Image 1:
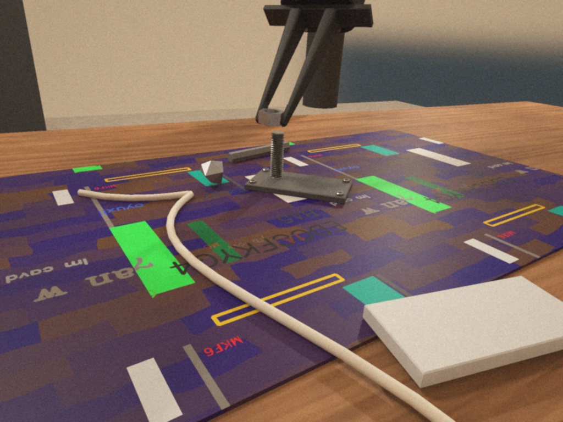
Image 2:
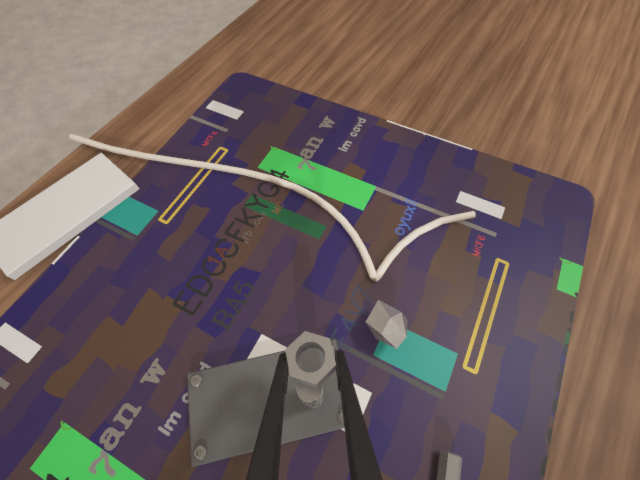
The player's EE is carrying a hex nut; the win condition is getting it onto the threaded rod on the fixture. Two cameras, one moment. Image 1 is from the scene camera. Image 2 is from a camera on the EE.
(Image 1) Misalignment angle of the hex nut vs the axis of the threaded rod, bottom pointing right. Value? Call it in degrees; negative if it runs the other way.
-1
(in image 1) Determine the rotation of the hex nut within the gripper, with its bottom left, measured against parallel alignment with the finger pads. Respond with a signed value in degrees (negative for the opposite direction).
4
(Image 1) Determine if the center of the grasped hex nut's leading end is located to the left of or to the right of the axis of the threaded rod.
Left
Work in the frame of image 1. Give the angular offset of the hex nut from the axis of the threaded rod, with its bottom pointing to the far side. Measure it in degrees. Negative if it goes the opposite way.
3
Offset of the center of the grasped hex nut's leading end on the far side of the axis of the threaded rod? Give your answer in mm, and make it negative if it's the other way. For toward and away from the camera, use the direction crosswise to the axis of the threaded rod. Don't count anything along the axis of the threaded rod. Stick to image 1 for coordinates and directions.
-7
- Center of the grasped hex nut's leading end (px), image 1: x=271, y=123
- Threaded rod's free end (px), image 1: x=278, y=132
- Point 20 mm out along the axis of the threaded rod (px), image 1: x=278, y=108
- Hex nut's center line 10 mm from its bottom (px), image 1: x=271, y=111
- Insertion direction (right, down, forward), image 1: [-0.04, 0.92, 0.40]
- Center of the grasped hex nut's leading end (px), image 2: x=312, y=362
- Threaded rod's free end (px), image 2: x=309, y=387
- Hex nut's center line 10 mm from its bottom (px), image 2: x=310, y=356
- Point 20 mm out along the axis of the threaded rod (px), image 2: x=306, y=381
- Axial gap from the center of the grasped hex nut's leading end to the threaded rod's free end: 9 mm
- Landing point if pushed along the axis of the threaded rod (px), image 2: x=313, y=365
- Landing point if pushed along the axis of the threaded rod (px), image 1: x=270, y=133
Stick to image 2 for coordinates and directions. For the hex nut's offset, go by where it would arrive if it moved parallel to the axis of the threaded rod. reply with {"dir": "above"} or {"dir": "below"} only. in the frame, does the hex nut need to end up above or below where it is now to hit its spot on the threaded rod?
{"dir": "below"}
